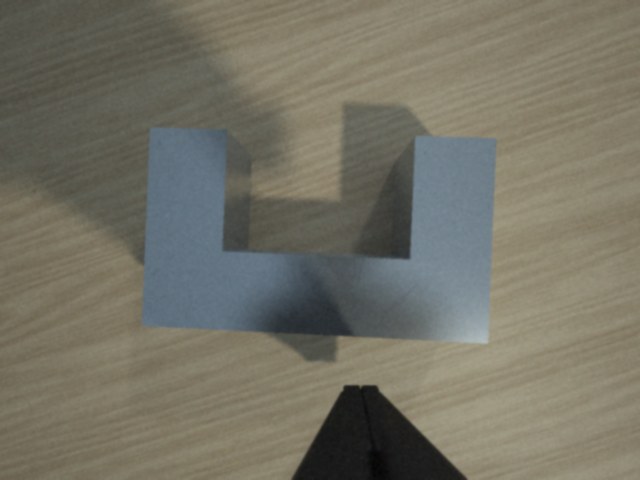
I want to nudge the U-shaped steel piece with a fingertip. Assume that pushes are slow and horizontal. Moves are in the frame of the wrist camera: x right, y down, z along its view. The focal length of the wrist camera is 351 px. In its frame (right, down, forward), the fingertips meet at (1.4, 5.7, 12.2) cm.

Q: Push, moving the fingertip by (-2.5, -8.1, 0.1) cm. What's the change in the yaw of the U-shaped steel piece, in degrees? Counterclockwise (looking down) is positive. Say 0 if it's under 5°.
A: 0

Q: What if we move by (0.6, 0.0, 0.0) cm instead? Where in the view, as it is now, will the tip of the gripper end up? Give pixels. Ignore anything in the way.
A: (378, 404)
